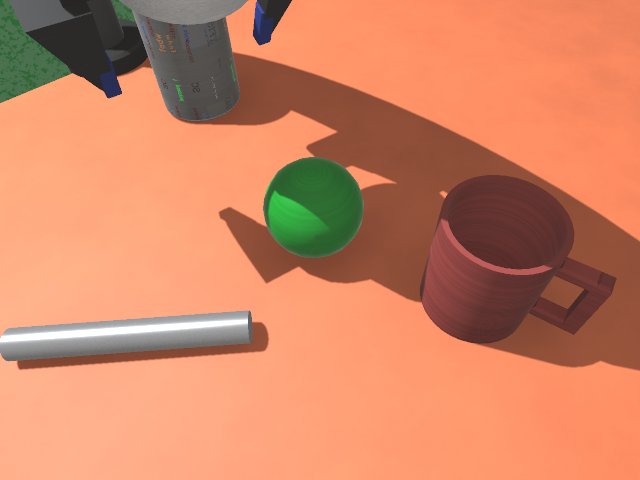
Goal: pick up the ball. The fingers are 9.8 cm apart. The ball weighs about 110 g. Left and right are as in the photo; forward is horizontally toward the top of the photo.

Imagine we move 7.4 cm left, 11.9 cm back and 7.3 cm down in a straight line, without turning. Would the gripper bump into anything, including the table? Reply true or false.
false
